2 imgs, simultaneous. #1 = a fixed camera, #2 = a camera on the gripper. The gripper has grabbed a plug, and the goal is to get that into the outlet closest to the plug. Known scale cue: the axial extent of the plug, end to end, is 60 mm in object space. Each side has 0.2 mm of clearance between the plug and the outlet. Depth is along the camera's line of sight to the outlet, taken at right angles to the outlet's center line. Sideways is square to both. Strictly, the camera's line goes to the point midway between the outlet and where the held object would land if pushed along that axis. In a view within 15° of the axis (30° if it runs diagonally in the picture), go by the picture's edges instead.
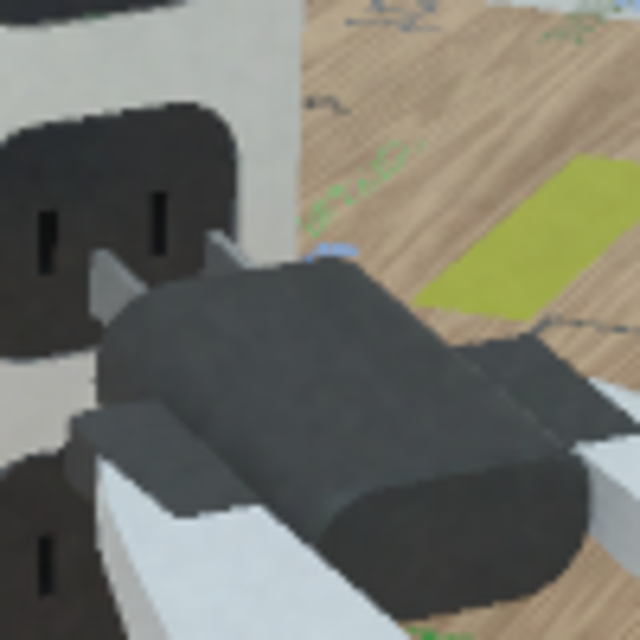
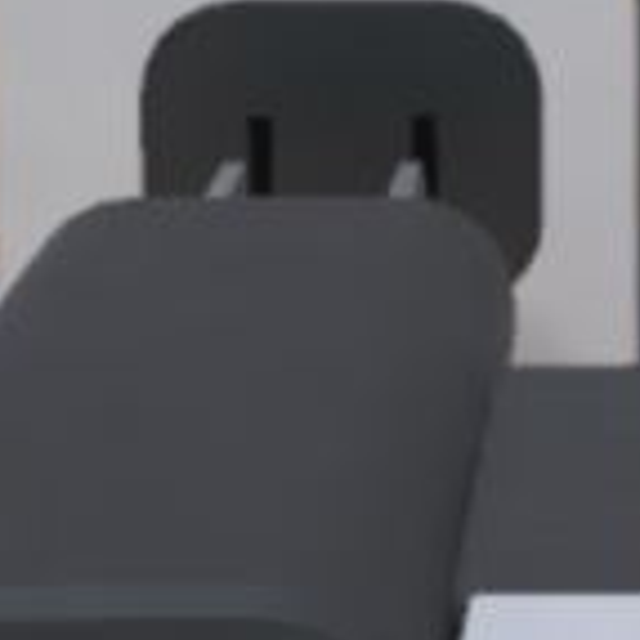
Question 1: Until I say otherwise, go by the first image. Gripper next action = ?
Tilt the plug's back end 6.2 deg toward the top of the picture and 3.7 deg toward the viewer, pivoting on its tip. Move the plug 1 mm toward the viewer. Then guide it straight in.
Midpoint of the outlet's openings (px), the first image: (103, 233)
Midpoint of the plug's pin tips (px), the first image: (152, 268)
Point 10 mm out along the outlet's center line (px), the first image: (150, 263)
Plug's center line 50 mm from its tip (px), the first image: (397, 493)
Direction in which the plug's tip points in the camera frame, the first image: [-0.43, -0.52, 0.74]
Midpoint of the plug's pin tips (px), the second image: (325, 202)
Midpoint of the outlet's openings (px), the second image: (342, 158)
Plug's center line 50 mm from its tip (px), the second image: (134, 622)
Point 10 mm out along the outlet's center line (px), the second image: (320, 194)
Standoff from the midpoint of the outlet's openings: 10 mm
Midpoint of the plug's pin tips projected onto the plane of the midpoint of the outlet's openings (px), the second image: (347, 166)
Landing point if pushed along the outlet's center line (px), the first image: (106, 239)
